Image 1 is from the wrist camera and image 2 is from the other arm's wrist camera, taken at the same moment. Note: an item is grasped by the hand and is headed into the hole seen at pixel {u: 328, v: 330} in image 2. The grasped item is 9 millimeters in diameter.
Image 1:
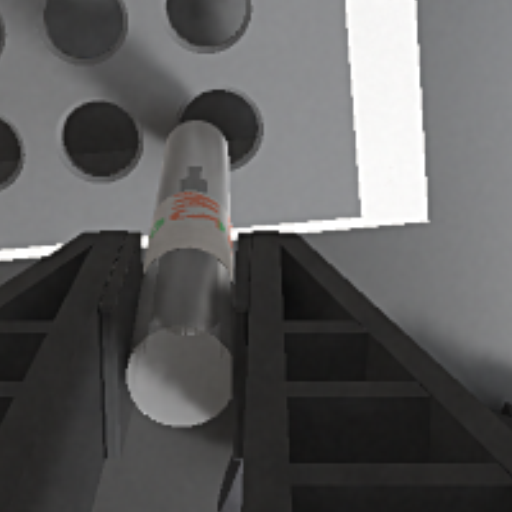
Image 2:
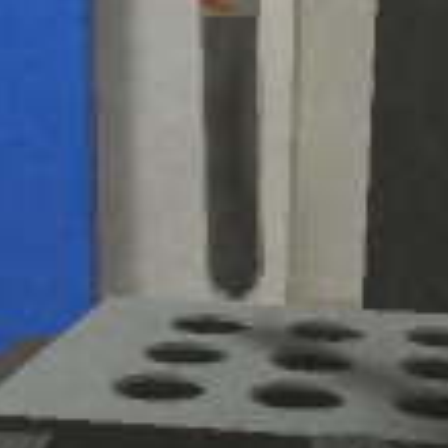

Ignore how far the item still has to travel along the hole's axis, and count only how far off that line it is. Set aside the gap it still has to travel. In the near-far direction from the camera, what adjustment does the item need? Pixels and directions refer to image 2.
Move it nearer the camera.

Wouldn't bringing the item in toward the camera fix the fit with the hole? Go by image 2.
Yes

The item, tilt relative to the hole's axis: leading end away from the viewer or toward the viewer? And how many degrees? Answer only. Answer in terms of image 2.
1 deg toward

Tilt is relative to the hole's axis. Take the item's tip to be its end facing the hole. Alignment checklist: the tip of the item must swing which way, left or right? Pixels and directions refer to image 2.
left

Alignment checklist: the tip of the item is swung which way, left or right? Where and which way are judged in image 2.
right
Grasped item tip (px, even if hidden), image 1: (196, 145)
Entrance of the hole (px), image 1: (99, 140)
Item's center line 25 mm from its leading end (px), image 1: (193, 192)
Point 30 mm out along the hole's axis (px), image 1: (68, 196)
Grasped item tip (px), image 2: (234, 300)
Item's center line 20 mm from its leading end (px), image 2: (231, 164)
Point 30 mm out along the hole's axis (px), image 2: (336, 122)
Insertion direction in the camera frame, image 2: [-0.02, 0.95, 0.32]
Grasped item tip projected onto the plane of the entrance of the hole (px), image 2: (234, 323)
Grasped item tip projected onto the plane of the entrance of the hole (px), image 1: (197, 139)
